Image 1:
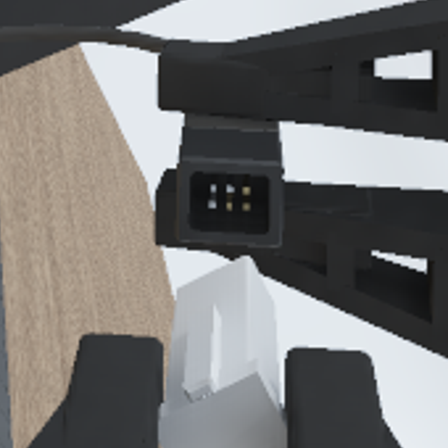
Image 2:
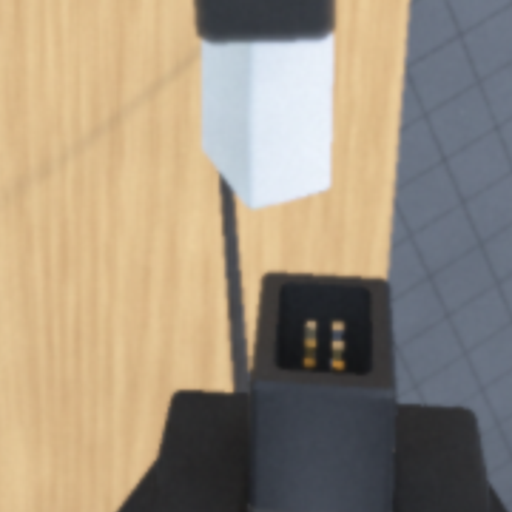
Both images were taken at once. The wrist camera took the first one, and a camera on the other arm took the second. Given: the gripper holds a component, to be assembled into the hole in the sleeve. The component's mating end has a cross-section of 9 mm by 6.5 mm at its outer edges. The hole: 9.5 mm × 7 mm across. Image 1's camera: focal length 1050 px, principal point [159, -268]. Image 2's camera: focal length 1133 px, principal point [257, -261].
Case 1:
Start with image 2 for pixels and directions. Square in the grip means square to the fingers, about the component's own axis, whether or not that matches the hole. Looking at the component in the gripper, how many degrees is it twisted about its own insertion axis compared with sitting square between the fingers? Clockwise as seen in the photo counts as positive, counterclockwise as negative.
-29.0°
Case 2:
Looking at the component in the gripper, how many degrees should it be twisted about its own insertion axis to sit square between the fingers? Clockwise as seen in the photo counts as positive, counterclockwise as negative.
29.0°
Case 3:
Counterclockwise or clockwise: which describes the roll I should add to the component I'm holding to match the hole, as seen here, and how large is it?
Clockwise, 29.0°.
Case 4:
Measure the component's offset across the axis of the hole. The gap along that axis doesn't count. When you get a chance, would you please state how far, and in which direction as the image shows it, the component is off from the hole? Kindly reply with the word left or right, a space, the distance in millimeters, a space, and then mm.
left 4.6 mm
